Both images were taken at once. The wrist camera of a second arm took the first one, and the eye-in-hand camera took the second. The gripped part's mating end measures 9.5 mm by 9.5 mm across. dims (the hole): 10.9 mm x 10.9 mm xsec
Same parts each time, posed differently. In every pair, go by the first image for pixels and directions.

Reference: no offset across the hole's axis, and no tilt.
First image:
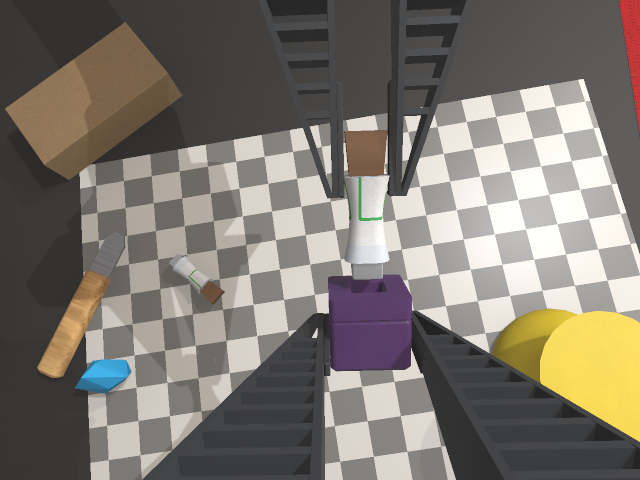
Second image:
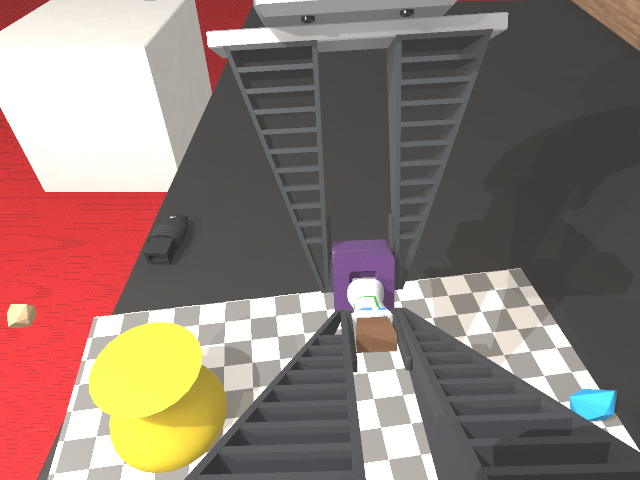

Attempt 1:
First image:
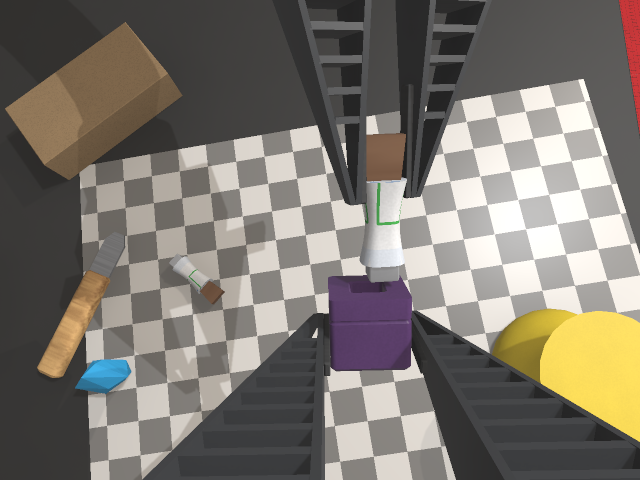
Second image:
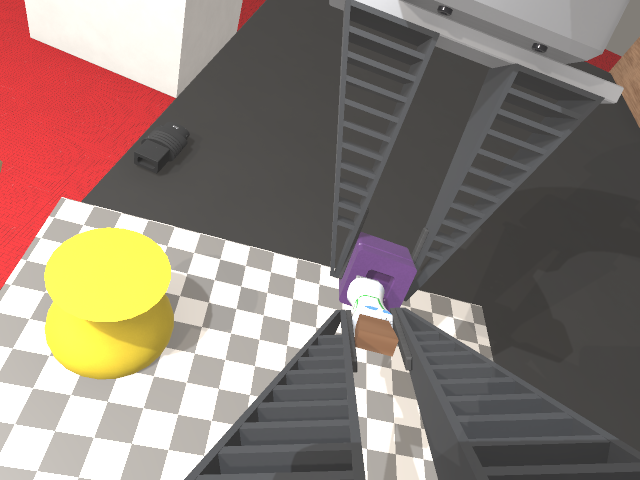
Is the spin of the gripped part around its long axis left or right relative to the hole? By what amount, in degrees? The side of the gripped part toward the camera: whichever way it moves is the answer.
right, 4 degrees

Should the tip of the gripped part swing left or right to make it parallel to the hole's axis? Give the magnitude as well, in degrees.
0 degrees

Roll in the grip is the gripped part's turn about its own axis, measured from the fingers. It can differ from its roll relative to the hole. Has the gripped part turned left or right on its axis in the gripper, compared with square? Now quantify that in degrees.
left, 18 degrees

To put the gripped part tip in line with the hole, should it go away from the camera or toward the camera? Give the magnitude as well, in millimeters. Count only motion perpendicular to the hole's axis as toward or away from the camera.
toward, 2 mm

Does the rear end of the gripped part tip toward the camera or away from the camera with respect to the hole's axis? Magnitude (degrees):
toward, 4 degrees
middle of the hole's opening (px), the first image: (366, 286)
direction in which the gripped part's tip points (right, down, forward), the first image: [0.04, 0.95, 0.31]
